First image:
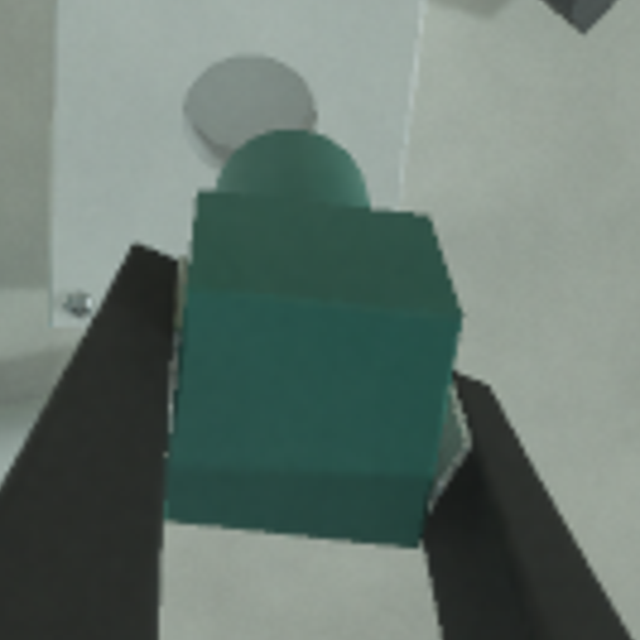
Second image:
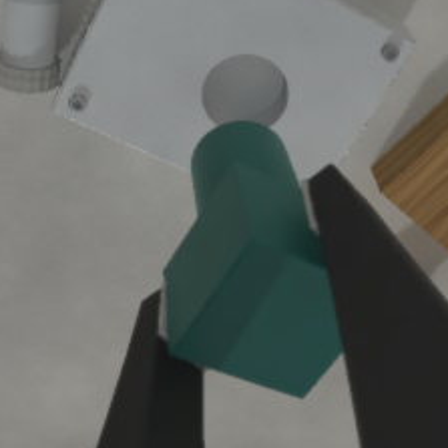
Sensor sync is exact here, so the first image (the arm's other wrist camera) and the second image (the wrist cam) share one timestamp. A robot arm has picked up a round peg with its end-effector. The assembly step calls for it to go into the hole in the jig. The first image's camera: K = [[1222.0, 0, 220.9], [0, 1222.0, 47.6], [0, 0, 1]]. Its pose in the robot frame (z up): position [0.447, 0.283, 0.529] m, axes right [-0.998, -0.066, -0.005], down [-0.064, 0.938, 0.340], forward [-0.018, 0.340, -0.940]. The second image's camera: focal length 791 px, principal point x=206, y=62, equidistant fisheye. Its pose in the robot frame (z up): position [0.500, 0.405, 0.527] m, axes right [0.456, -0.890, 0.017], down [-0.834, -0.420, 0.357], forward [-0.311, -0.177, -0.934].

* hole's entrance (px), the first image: x=249, y=117
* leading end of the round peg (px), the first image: x=290, y=201
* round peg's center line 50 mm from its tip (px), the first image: x=305, y=402
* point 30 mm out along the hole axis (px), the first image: x=252, y=204
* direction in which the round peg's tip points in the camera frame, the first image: [0.02, -0.28, 0.96]
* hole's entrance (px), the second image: x=245, y=95
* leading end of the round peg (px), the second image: x=239, y=164
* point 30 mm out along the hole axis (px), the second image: x=254, y=151
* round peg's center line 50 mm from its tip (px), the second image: x=277, y=312
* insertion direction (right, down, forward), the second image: [-0.02, -0.36, 0.93]
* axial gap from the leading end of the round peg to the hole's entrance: 27.3 mm
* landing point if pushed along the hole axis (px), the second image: x=233, y=112
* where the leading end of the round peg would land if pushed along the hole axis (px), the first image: x=282, y=122
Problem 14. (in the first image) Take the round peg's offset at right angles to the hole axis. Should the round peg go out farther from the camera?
No
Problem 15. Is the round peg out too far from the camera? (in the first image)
Yes
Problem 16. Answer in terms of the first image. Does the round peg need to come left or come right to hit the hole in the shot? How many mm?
Left, 5.2 mm
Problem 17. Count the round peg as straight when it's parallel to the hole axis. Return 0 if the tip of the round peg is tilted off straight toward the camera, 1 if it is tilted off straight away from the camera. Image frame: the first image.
1
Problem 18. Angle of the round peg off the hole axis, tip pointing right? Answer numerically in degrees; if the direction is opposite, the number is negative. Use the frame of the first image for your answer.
1
